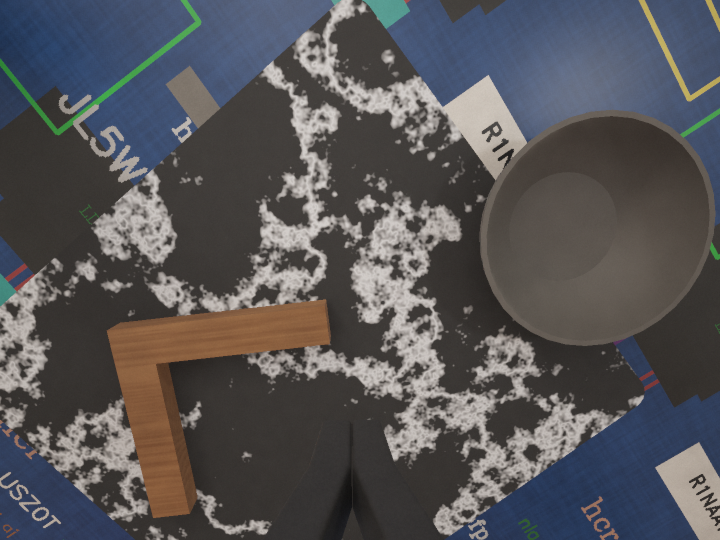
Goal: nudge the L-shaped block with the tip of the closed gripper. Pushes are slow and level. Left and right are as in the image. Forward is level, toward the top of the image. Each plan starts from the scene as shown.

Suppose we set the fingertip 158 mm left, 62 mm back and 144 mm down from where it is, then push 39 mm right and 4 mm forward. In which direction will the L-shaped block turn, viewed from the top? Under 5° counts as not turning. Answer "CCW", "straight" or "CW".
straight

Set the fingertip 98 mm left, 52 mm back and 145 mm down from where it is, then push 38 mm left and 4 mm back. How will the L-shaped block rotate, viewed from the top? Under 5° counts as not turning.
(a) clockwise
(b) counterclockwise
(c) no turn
c

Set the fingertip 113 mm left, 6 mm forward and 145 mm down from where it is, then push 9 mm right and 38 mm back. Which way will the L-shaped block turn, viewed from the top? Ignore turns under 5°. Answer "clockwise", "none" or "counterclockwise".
none

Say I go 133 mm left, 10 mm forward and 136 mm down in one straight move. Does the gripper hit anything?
No

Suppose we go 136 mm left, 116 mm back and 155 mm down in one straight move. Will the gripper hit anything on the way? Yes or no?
Yes
